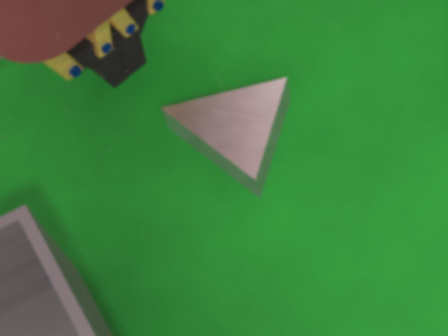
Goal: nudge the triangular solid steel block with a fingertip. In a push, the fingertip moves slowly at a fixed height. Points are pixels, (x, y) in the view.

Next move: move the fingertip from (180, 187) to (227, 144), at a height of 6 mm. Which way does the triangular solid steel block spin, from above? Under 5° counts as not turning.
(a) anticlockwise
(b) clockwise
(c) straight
c
